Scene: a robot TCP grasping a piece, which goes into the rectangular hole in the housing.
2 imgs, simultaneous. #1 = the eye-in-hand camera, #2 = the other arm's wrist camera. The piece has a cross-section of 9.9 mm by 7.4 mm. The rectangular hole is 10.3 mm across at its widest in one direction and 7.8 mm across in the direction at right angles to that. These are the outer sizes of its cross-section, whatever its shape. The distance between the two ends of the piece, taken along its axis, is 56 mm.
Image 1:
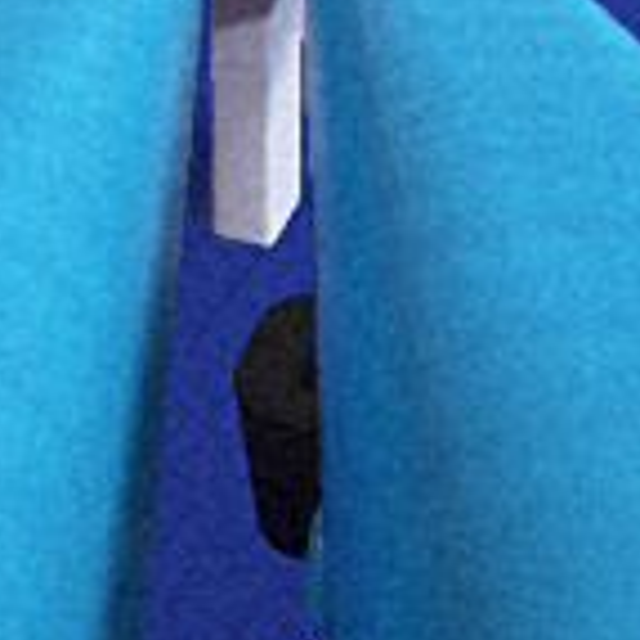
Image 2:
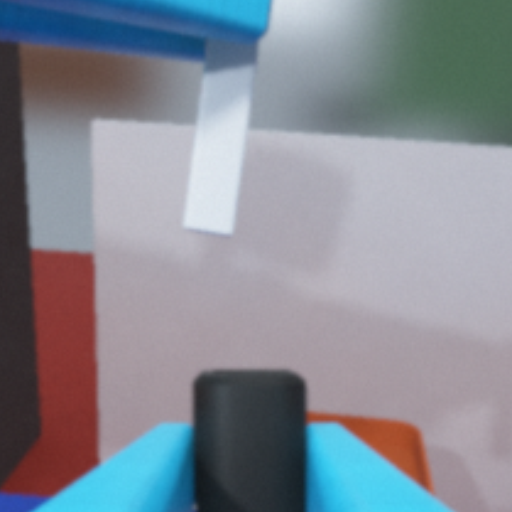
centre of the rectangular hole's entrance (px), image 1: x=334, y=362
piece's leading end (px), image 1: x=256, y=214
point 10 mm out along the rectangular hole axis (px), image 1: x=326, y=302
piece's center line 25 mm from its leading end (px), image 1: x=256, y=19
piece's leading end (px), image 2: x=207, y=232
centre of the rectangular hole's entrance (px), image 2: x=239, y=371
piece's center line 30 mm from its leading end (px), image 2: x=228, y=76
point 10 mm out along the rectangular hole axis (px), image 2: x=238, y=320
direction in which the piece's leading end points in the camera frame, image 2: [-0.15, 0.98, 0.14]
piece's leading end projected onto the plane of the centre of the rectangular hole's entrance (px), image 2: x=210, y=370
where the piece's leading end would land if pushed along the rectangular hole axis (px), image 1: x=283, y=389
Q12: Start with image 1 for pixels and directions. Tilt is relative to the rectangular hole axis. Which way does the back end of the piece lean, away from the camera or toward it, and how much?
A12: Away from the camera, 6 degrees.
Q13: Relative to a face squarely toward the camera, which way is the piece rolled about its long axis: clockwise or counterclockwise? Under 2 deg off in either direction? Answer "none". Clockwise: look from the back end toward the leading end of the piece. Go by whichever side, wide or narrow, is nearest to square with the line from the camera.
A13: clockwise
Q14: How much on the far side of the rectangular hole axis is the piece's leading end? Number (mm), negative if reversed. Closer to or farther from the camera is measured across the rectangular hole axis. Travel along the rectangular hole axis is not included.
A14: -3
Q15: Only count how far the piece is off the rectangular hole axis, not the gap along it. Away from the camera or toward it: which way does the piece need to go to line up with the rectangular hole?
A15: away
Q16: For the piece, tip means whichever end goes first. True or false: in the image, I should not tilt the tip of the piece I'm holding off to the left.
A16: True
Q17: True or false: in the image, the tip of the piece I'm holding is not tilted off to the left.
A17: False
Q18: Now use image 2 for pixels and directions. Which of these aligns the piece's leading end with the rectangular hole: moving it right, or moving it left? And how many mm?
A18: right, 6 mm
